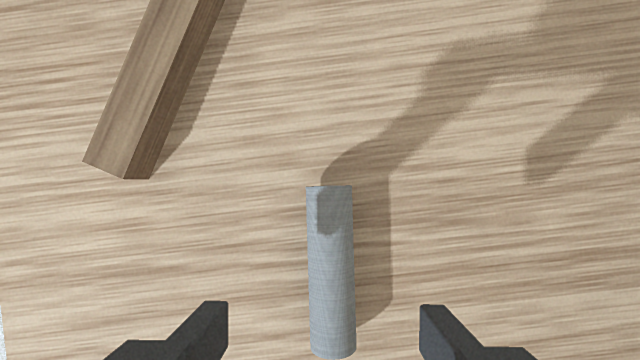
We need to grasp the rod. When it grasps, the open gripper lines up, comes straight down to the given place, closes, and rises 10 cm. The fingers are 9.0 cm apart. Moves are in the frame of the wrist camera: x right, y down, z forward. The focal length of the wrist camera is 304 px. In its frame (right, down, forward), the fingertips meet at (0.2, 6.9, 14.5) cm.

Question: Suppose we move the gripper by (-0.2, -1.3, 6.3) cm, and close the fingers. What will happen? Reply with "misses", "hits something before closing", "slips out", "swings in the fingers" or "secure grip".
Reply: secure grip

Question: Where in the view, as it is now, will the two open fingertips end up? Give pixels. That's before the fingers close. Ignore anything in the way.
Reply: (253, 261) and (384, 263)

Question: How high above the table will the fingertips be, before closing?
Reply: 0.8 cm
